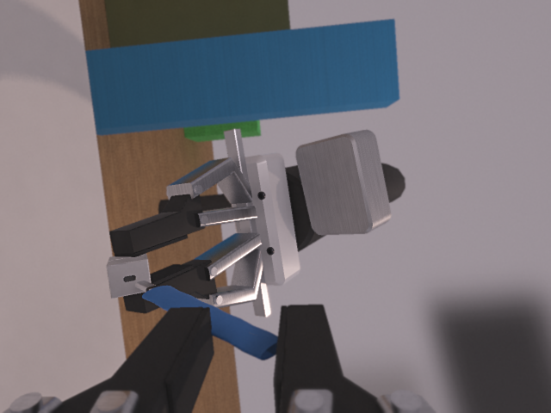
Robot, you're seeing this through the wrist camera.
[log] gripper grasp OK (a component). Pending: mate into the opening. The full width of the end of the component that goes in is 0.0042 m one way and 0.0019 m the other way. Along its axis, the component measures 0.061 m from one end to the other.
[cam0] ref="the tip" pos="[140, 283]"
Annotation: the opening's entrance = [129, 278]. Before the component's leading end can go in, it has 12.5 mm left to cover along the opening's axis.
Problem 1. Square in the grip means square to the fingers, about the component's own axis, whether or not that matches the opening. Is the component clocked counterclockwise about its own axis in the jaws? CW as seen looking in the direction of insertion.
no
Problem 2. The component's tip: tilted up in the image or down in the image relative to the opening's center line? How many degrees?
up, 8°
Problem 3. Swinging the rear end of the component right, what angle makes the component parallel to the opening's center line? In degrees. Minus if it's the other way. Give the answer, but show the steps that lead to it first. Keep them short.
Tip at [140, 283]
50 mm back along its center line: [242, 334]
If it were straight, that would be at [144, 330]
The difference has a component of 102.1 px right
At about 4.07 px/mm, that's 102.1 / 4.07 = 25.1 mm
Its rear end leans asin(25.1 / 50) = 30° that way, so its tip points left
Answer: -30
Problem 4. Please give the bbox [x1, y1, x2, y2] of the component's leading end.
[134, 280, 145, 287]
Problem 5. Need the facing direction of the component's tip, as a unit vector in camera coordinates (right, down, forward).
[-0.77, -0.15, 0.62]
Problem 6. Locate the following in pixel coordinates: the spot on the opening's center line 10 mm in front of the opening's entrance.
[129, 284]
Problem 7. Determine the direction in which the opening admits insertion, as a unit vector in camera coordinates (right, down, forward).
[-0.36, -0.02, 0.93]
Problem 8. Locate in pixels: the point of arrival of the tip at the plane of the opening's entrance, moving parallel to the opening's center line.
[139, 276]
